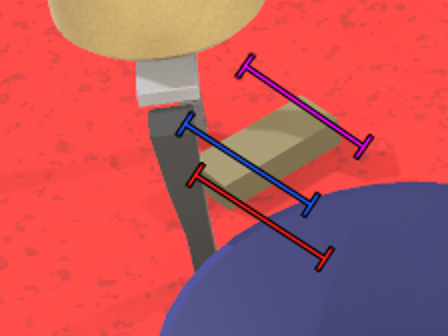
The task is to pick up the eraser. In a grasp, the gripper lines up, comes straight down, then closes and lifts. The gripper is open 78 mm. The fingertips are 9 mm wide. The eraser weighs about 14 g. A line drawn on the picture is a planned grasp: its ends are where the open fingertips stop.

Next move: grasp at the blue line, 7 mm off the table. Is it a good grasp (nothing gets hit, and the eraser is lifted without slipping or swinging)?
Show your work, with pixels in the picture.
Open fingertips: [185, 124] and [311, 204]
Way in: clear.
The fingers overlap it by 6 mm from their tips.
Width at the pads: 23 mm
Once gripped, the pads press on it head-on.
Weight: about 14 g
Center of mass: [266, 151], 11 mm horizontally from the middle of where it's gripped
The pads can hold that.
Answer: Yes.
